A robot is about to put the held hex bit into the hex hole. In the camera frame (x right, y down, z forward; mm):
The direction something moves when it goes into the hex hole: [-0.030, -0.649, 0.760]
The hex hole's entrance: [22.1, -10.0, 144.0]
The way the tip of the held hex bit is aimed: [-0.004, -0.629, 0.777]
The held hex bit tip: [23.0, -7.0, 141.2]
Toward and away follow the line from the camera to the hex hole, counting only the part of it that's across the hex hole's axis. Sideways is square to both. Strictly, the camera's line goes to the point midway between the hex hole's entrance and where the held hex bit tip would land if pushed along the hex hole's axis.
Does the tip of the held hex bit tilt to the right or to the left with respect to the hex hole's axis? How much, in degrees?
Right, 1°

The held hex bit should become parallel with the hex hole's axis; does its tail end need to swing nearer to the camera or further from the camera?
Further

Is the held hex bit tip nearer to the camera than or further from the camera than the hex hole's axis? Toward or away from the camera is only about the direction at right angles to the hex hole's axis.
Further

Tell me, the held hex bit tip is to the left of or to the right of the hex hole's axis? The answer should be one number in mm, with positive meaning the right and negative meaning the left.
0.6
